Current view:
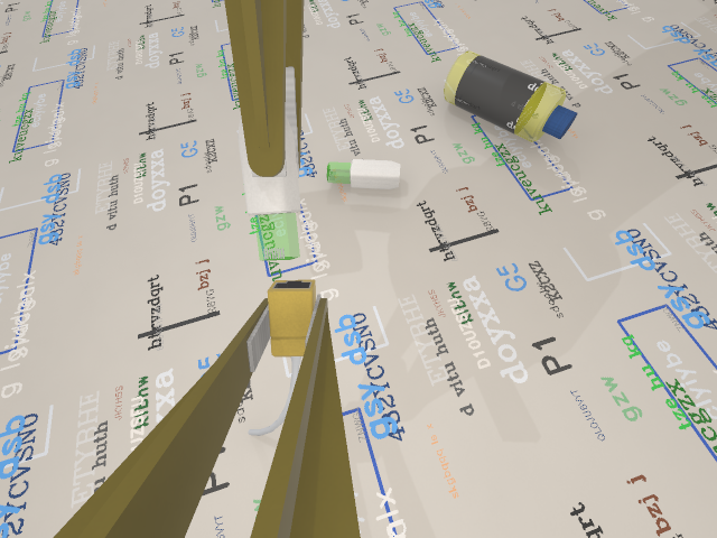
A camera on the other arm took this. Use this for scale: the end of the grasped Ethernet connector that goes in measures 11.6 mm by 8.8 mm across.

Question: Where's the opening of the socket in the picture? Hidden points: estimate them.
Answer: (292, 285)
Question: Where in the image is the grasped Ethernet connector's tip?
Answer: (280, 258)
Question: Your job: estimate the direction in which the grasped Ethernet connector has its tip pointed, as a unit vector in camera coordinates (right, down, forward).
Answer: [0.07, 0.98, 0.16]
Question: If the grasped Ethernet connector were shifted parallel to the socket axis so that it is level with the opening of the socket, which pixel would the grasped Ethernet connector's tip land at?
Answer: (281, 287)
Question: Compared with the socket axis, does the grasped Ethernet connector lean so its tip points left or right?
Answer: right
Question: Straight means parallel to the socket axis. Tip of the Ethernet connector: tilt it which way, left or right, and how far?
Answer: 3.1° to the left
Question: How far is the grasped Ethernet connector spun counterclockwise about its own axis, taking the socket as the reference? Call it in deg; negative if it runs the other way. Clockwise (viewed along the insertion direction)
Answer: -20.6
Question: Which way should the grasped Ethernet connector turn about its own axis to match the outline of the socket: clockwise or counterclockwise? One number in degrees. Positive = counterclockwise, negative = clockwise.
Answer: 20.6
